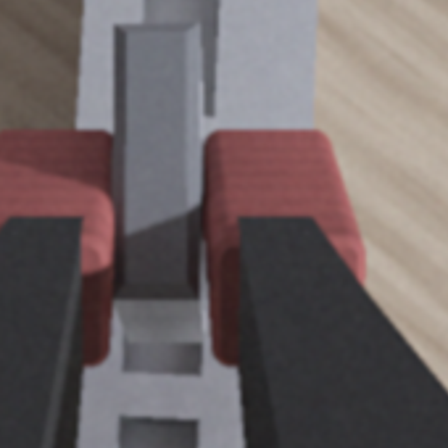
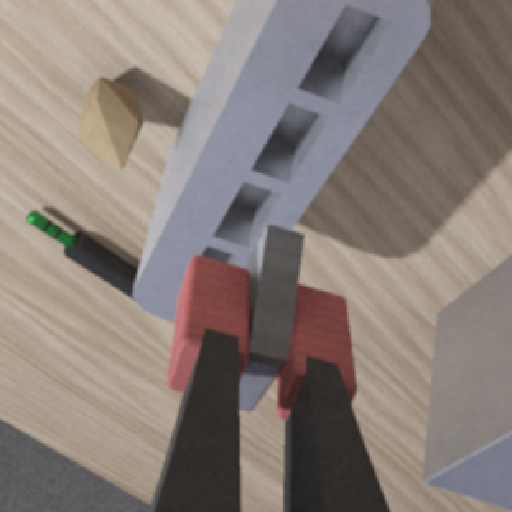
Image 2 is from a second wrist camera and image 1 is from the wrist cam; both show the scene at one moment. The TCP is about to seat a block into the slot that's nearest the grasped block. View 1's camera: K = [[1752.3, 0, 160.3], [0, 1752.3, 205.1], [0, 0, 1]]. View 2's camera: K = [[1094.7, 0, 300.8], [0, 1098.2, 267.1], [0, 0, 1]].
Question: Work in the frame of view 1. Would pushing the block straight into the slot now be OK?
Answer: Not yet. Roll the block 3° clockwise, as seen from its tail end. Move the block 0.9 mm toward the top of the picture. Then guide it straight in.
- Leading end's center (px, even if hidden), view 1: [166, 224]
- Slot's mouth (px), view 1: [167, 263]
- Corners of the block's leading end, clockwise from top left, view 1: [141, 120], [191, 120], [192, 332], [141, 332]
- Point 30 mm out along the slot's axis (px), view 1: [168, 189]
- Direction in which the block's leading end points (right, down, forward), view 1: [0.03, 0.21, 0.98]
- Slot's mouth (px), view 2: [289, 145]
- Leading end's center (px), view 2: [270, 254]
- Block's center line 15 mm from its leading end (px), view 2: [256, 343]
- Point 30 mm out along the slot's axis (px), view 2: [258, 304]
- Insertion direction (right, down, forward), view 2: [0.14, -0.84, 0.53]
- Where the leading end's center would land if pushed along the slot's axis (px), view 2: [291, 142]
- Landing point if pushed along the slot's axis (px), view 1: [165, 273]
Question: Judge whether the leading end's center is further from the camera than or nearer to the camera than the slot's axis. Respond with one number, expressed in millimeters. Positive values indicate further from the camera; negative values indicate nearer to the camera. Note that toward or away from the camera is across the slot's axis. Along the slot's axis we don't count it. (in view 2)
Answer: -0.8
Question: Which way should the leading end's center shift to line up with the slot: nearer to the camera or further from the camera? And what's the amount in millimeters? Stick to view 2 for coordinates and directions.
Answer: 0.8 mm further
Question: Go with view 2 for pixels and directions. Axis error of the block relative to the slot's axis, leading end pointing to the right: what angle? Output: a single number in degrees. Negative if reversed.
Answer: -2
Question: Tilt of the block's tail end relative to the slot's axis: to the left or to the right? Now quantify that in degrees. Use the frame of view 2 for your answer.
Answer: 2° right
